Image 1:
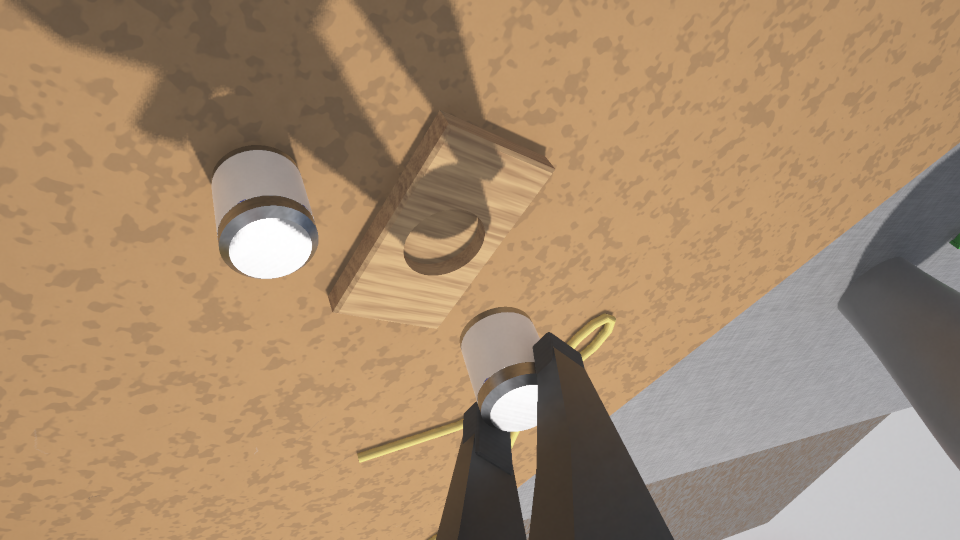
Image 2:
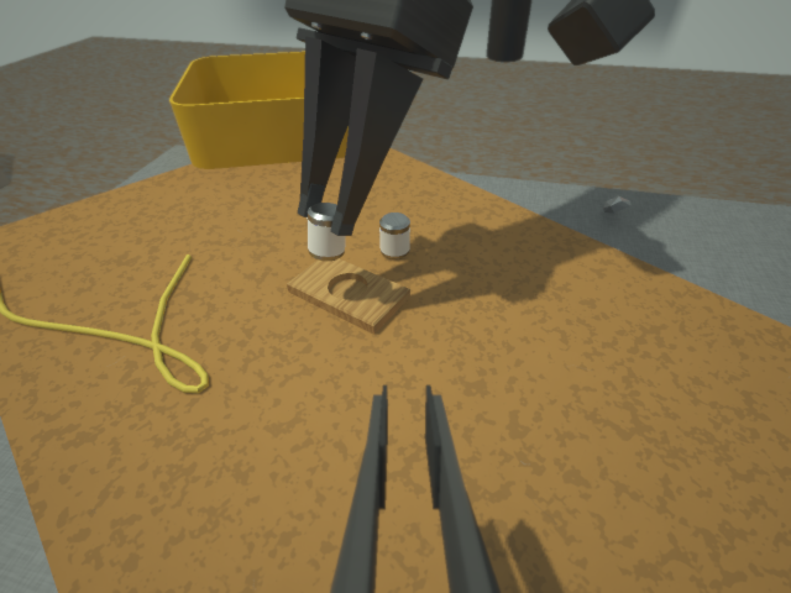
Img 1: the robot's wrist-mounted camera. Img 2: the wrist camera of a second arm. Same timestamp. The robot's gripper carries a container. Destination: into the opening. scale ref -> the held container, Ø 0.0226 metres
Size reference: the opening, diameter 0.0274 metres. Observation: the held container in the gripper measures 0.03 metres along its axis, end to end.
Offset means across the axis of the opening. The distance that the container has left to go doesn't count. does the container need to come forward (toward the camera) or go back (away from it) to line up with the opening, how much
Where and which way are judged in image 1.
forward, 11 mm
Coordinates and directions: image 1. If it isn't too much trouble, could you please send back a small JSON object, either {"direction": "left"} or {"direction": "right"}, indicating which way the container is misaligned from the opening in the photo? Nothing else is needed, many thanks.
{"direction": "right"}
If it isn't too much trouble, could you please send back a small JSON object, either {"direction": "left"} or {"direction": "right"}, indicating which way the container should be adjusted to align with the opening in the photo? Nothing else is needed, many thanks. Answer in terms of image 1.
{"direction": "left"}
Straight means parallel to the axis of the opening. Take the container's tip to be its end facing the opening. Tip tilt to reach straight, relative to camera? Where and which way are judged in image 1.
8° toward the camera.
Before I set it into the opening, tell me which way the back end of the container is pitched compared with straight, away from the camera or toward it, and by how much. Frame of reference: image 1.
Toward the camera by 8°
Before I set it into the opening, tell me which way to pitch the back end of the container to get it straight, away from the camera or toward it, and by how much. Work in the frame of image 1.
Away from the camera by 8°
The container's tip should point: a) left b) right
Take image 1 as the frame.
a
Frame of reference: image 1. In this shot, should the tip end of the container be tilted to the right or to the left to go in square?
It should be tilted to the left.
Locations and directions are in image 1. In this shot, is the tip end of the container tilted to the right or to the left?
It's tilted to the right.
